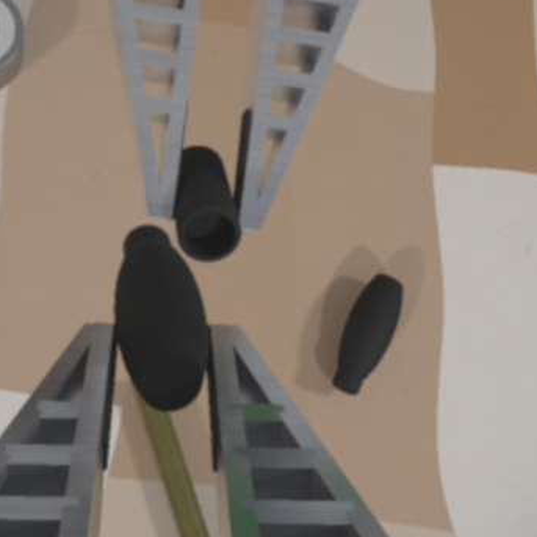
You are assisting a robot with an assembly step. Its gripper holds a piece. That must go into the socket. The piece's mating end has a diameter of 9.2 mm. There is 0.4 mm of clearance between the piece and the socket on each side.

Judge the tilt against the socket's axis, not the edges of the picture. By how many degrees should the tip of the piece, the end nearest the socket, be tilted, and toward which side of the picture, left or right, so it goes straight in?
3° to the right

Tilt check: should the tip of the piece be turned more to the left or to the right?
right

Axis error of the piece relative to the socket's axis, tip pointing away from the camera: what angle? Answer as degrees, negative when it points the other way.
+2

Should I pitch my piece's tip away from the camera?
No.

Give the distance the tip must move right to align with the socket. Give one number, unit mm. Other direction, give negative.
+12

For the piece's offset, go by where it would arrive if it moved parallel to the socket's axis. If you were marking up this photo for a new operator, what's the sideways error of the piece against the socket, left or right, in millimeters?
Left, 12 mm
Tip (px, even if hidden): (146, 245)
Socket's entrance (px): (209, 235)
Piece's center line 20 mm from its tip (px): (156, 300)
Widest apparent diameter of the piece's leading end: 46 px
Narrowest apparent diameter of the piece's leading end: 40 px
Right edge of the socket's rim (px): (235, 232)
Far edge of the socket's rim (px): (211, 257)
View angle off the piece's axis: 28 degrees
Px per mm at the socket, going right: 5.2
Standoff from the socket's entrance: 0 mm
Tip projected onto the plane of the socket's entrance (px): (146, 244)
